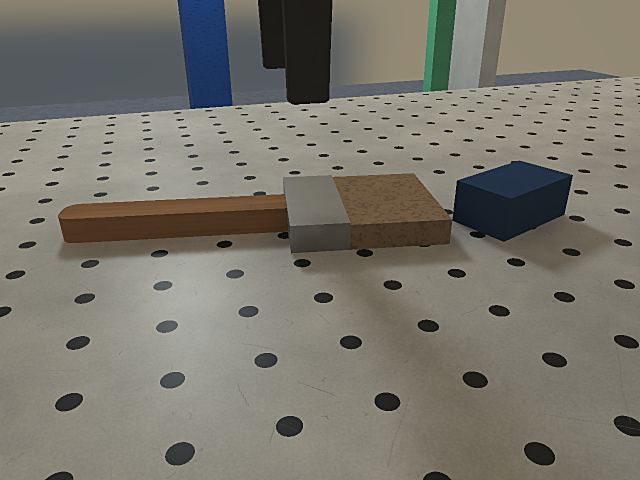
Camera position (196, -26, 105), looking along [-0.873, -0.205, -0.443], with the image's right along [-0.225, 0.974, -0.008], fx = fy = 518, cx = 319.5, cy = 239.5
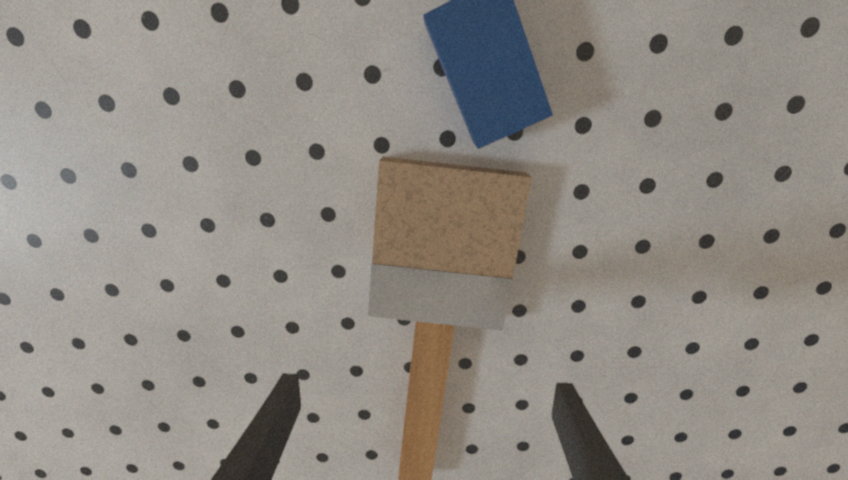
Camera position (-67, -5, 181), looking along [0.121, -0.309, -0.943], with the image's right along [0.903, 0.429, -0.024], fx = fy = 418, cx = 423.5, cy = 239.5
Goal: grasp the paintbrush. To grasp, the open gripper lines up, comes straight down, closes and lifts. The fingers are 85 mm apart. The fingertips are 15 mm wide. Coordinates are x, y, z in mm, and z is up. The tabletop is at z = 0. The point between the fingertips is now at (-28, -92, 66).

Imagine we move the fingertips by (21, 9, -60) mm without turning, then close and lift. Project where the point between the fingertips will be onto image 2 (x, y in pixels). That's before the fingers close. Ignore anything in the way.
(477, 309)

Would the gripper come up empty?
Yes.
